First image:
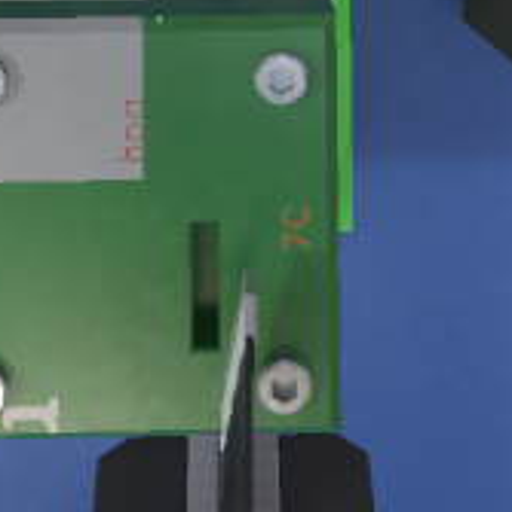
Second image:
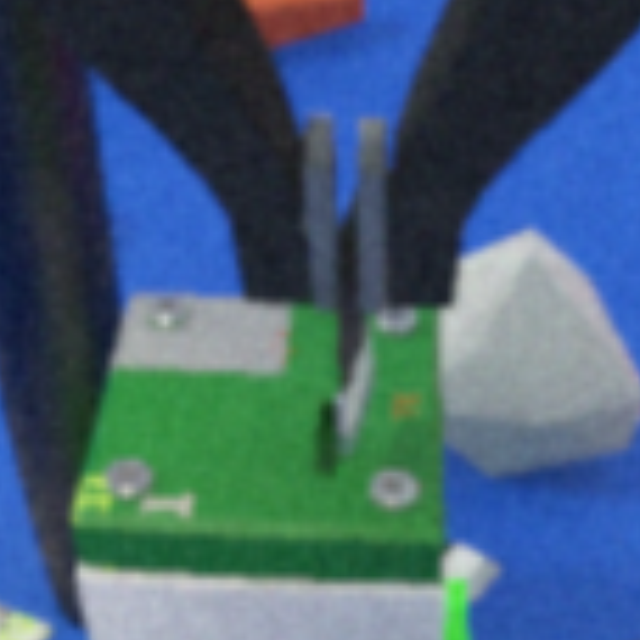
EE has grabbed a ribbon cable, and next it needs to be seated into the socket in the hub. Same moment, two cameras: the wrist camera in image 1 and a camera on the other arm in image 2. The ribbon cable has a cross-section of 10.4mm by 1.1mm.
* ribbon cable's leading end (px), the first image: [240, 322]
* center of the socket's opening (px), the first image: [205, 287]
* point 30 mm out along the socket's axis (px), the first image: [201, 477]
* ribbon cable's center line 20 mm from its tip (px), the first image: [236, 477]
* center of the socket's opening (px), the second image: [328, 435]
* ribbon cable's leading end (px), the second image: [357, 421]
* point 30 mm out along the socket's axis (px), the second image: [327, 213]
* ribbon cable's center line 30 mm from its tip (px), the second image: [349, 212]
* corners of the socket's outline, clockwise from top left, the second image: [320, 399], [341, 400], [337, 474], [314, 473]
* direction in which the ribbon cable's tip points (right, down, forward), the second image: [-0.02, 0.78, 0.62]
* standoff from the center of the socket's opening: 3.8 mm
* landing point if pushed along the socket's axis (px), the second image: [357, 446]
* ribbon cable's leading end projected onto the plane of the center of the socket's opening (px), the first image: [239, 303]
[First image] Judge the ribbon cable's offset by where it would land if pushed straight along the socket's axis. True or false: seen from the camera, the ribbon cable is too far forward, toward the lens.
False
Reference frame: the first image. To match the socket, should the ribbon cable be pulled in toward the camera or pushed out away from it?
Pulled in
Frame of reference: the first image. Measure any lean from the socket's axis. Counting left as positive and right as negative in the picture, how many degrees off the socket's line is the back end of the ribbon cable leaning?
2°
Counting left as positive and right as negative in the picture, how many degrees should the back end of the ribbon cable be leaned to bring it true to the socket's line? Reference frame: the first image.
-2°
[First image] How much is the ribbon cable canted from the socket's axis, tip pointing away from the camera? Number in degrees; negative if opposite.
-6
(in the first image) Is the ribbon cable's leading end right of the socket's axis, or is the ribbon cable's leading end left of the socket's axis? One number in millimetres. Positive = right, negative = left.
3.2
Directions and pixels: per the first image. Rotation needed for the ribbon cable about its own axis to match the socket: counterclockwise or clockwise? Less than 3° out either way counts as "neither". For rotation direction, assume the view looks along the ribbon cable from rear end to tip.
counterclockwise
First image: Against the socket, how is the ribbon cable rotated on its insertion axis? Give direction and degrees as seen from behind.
Clockwise 11°
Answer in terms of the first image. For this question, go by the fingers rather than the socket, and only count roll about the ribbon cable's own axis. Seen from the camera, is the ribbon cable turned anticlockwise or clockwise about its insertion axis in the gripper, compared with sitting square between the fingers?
Clockwise
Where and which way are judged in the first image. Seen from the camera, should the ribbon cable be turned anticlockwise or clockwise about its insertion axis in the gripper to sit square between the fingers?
Anticlockwise
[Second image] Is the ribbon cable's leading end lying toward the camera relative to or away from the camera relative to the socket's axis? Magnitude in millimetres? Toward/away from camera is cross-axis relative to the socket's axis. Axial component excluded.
toward, 1.7 mm
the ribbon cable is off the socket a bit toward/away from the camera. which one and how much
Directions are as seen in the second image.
toward, 1.7 mm
